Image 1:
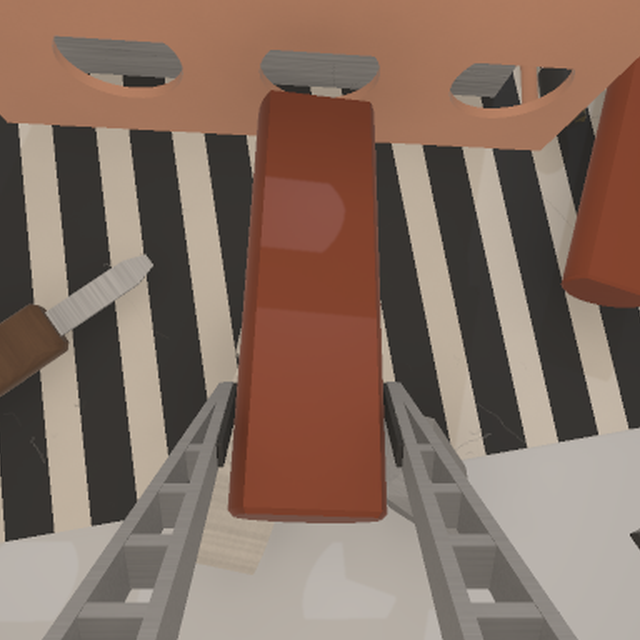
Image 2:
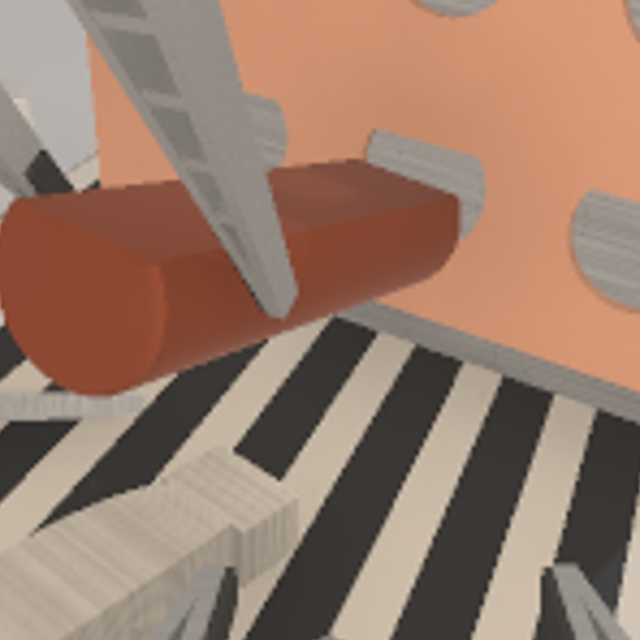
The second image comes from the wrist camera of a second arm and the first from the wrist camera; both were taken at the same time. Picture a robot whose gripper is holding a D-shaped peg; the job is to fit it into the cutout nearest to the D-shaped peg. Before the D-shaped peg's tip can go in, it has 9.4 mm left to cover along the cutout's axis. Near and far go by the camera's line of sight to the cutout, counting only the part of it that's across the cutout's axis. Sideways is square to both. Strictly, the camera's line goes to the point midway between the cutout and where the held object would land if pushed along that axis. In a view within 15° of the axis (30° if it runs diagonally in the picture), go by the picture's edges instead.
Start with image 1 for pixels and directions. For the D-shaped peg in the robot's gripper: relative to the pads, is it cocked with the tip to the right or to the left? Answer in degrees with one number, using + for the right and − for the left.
+1.3
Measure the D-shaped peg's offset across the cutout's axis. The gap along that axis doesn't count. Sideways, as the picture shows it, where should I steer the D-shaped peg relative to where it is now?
Further right
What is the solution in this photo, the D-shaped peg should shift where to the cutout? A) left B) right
B
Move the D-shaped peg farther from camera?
No
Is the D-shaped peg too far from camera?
Yes
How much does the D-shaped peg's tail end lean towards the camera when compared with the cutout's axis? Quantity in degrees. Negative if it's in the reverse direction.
+14.2
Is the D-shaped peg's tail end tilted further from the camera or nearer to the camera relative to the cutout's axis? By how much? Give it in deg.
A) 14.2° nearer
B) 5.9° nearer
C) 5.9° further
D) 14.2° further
A
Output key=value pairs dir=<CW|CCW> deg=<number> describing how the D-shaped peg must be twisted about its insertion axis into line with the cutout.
dir=CCW deg=3.0
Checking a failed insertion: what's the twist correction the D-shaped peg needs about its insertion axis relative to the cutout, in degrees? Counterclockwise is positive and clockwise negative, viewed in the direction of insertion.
3.0°
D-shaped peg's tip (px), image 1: (316, 118)
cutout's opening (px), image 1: (319, 75)
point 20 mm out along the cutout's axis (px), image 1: (318, 146)
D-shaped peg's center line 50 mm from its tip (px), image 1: (312, 283)
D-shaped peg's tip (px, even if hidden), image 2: (398, 215)
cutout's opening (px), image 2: (421, 181)
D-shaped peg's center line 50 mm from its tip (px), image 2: (275, 244)
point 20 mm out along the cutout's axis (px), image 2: (379, 211)
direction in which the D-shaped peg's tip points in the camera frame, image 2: [0.45, -0.30, 0.84]
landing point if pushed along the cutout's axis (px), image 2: (417, 201)
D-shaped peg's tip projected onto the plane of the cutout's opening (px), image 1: (316, 86)
